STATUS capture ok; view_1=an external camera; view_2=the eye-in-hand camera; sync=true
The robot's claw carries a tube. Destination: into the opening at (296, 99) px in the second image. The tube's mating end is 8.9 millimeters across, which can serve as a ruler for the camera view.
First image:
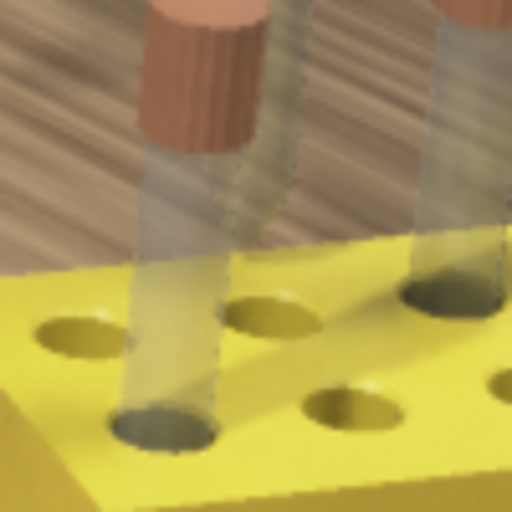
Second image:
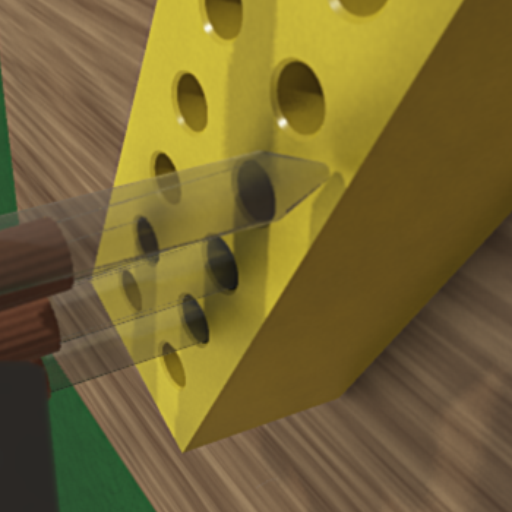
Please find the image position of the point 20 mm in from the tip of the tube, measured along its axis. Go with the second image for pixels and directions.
(176, 209)

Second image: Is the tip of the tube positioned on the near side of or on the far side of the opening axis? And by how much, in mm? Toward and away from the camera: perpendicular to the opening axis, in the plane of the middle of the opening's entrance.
Near side, 4.4 mm

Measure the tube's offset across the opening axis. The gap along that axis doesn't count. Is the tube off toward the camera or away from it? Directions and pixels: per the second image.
toward

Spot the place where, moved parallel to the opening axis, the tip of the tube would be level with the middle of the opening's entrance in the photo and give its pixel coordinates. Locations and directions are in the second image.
(339, 166)

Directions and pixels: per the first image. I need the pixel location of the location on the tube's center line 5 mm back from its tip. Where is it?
(248, 201)

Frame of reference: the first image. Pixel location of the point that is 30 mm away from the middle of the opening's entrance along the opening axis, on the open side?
(301, 34)

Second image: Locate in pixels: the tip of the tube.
(324, 171)

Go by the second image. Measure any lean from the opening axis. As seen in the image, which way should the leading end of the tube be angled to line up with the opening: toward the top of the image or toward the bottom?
top

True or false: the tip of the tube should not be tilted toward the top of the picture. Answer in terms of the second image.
False

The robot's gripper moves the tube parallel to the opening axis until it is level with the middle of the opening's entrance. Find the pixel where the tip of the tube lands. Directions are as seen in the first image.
(241, 264)

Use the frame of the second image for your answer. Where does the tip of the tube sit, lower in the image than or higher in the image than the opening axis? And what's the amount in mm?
Lower, 9.7 mm

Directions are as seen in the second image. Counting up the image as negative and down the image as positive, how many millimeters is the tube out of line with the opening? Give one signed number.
+9.7 mm

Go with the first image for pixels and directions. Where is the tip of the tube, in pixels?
(244, 245)

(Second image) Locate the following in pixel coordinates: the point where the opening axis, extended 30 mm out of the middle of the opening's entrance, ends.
(81, 163)

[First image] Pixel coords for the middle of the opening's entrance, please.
(269, 314)
